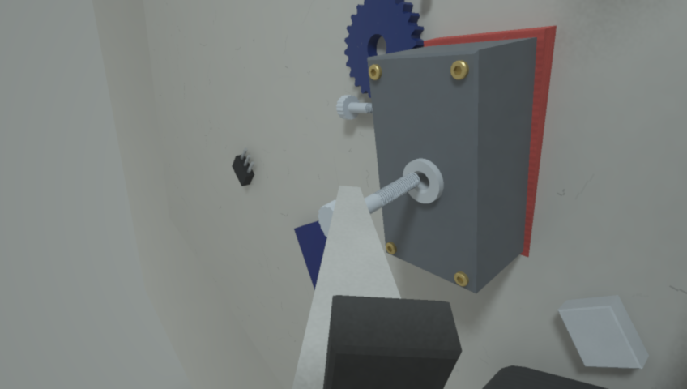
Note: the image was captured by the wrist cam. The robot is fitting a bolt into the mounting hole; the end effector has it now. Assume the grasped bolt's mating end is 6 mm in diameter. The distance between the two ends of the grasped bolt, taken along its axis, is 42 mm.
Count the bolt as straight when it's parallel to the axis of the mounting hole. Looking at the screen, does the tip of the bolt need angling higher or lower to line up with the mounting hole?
Lower

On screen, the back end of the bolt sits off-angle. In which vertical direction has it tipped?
Down

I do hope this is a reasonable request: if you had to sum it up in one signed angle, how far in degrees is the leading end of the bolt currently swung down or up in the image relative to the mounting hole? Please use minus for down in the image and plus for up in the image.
+3°

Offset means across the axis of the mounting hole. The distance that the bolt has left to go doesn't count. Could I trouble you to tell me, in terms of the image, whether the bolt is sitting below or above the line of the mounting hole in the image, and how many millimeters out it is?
Above, 2 mm

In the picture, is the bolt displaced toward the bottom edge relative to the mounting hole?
No
